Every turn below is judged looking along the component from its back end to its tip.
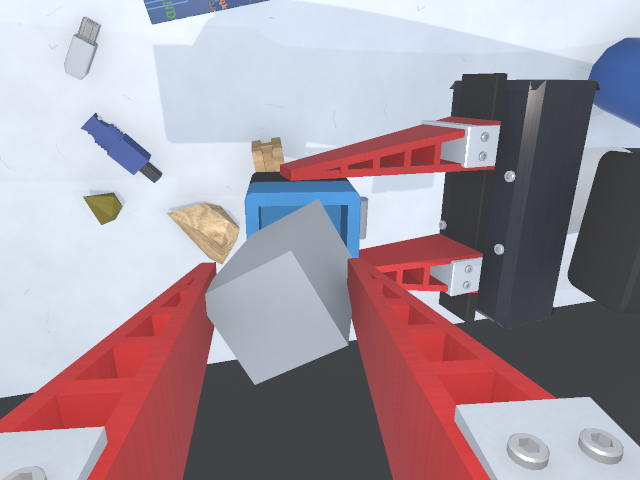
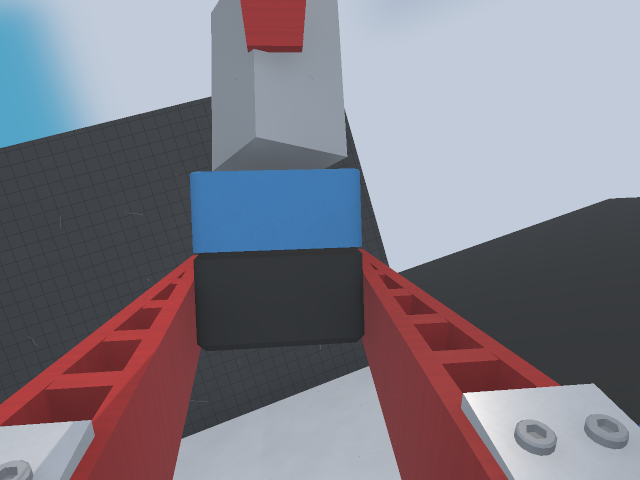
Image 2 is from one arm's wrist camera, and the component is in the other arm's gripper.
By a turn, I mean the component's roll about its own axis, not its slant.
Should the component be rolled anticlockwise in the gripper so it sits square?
no
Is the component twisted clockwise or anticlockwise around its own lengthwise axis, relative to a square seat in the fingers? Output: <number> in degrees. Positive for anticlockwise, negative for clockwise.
+29.9
